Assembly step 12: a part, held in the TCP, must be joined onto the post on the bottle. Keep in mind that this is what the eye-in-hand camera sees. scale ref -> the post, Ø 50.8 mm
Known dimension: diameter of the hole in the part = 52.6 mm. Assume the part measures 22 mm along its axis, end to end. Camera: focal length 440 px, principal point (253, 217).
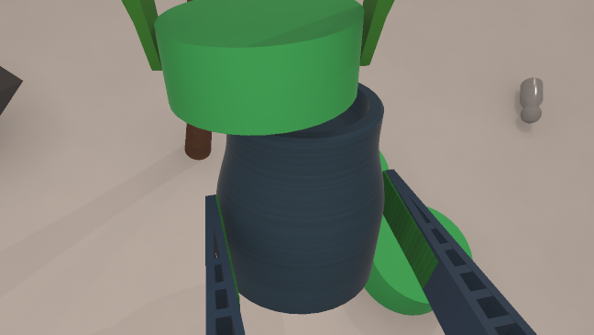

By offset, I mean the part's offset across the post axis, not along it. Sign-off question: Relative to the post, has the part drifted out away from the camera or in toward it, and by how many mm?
In toward the camera, 10 mm
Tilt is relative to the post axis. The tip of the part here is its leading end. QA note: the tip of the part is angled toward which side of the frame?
Right
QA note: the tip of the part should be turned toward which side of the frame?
Left
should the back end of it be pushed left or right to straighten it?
right
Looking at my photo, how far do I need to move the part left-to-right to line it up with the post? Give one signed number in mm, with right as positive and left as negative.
+13 mm
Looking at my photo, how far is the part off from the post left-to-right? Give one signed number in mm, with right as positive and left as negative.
-13 mm
